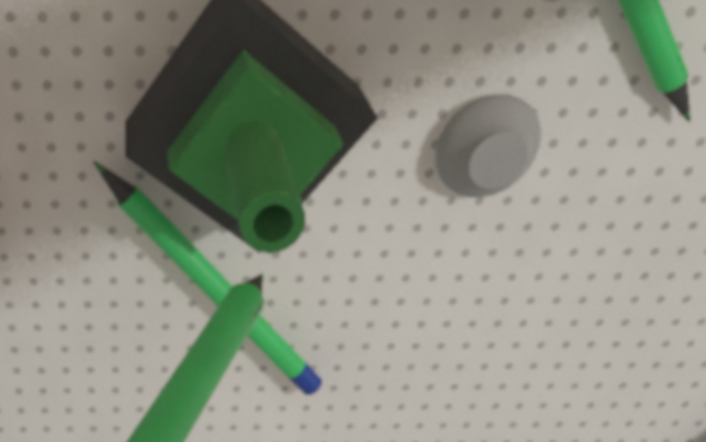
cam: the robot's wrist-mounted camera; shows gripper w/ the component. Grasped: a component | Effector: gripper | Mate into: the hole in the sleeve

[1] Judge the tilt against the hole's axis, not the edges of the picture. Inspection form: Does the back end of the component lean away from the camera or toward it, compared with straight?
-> The back end leans 11° toward the camera.
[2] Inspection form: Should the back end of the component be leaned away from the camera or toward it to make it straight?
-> The back end should be leaned 11° away from the camera.
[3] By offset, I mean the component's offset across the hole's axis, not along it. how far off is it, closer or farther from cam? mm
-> farther, 11.5 mm
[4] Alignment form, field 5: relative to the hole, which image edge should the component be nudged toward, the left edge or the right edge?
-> Right edge
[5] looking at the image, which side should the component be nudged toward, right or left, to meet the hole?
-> right
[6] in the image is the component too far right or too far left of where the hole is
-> too far left
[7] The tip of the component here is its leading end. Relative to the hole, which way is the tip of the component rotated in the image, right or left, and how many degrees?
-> Right, 18 degrees
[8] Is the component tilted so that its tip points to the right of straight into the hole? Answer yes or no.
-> yes
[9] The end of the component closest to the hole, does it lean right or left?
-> It leans right.
